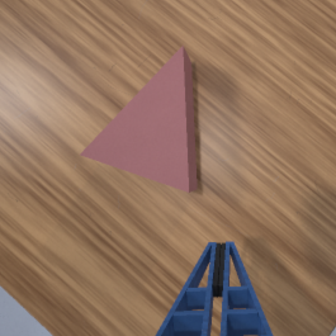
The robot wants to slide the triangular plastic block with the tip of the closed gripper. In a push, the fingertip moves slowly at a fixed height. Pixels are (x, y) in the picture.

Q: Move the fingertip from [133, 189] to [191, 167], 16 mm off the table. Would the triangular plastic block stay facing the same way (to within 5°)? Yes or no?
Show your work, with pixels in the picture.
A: In the picture, it goes mostly right.
The center of mass is at [158, 132].
The push's line passes below the center of mass.
Pushing right, below the center of mass, turns it counterclockwise.
Answer: No
